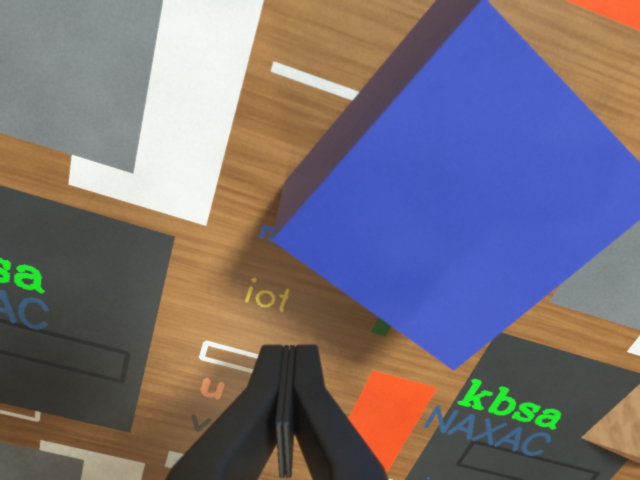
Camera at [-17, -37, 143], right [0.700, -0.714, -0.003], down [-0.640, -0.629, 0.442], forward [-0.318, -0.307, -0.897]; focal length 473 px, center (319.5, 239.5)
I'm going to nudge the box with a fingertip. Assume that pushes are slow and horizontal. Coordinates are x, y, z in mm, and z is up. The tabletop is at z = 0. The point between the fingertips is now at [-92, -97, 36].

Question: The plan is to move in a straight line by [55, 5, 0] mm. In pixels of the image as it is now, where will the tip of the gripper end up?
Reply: [421, 239]

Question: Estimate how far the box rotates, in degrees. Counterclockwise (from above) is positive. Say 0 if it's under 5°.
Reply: 0

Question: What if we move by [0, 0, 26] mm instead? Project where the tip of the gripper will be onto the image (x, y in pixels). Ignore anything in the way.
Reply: [284, 444]
